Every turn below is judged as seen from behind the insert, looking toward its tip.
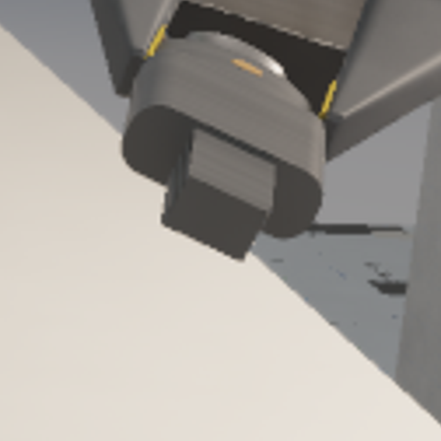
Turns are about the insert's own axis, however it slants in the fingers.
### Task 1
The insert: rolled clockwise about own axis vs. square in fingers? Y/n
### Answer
No
